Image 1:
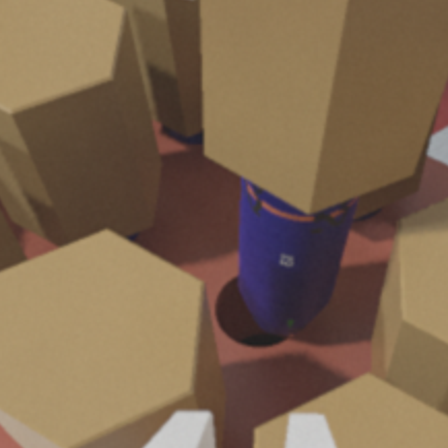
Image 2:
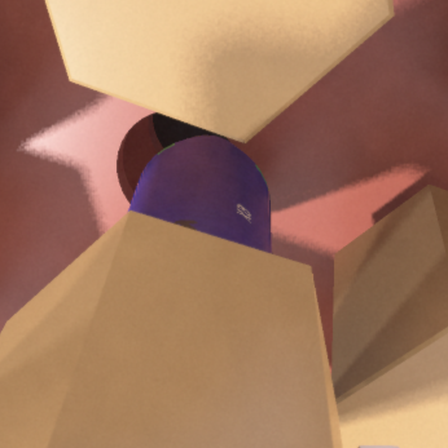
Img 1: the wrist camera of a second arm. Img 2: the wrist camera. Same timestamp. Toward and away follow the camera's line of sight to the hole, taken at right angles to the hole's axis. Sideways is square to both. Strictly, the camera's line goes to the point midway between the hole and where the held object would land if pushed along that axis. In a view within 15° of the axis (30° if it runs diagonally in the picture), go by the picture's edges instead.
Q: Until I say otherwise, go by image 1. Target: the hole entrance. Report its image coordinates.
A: (260, 307)
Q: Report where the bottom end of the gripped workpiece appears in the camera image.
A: (282, 307)
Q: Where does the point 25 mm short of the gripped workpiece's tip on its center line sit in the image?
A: (290, 252)
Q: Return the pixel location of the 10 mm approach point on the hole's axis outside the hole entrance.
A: (258, 287)
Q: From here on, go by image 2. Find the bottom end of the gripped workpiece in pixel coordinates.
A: (207, 177)
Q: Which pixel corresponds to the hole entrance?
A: (177, 172)
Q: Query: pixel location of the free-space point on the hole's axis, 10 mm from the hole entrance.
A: (168, 191)
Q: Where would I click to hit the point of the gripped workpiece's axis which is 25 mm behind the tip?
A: (198, 231)
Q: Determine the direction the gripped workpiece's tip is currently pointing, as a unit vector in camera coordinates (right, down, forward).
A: [0.02, -0.54, 0.84]
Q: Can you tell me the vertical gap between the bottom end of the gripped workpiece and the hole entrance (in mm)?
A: 2 mm
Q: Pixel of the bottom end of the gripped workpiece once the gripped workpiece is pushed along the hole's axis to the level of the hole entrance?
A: (208, 173)
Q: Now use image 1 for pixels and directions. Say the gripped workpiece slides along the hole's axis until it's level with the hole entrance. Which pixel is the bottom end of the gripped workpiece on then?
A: (282, 312)
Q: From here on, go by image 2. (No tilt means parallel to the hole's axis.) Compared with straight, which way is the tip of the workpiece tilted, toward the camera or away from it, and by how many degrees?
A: Away from the camera, 2°
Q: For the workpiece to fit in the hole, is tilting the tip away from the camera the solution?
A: No
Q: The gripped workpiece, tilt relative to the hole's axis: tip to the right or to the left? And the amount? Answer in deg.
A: Left, 4°
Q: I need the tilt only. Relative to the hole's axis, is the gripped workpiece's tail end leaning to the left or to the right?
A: Right
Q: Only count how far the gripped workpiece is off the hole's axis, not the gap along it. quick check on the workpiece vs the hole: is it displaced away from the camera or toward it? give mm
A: toward the camera, 2 mm
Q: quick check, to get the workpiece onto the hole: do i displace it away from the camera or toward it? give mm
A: away from the camera, 2 mm
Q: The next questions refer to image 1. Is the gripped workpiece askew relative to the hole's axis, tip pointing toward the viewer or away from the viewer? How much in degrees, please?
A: Away, 1°
